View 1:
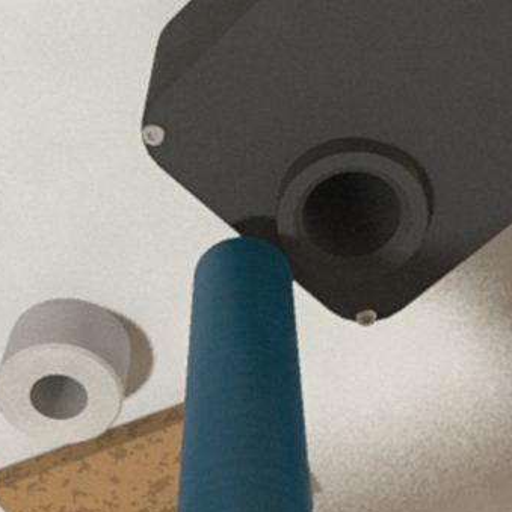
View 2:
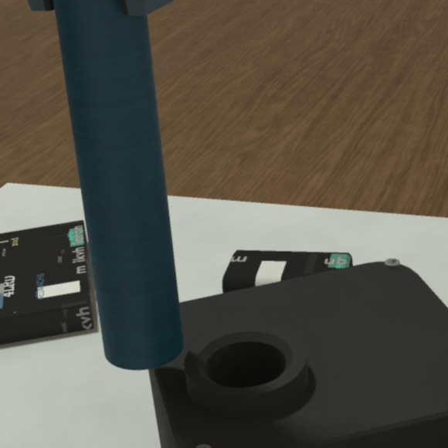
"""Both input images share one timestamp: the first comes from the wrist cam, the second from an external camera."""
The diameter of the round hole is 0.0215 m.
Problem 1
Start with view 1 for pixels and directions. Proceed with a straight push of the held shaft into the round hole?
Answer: No. Tilt the held shaft's rear end 2.2° away from the viewer, pivoting on its tip. Move the held shaft 0.025 m to the right and 0.010 m toward the viewer. Then push it straight in.
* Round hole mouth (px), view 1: (352, 220)
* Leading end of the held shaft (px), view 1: (242, 280)
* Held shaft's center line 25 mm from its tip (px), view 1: (243, 345)
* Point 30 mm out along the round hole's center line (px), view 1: (366, 298)
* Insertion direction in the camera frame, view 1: [-0.04, -0.50, 0.86]
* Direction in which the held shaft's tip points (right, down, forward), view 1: [-0.05, -0.47, 0.88]
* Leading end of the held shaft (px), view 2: (144, 347)
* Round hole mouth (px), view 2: (244, 358)
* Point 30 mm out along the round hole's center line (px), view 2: (233, 258)
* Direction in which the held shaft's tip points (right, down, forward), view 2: [0.10, 0.93, 0.35]
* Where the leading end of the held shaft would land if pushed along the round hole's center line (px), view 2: (146, 361)
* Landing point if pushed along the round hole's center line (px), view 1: (242, 268)
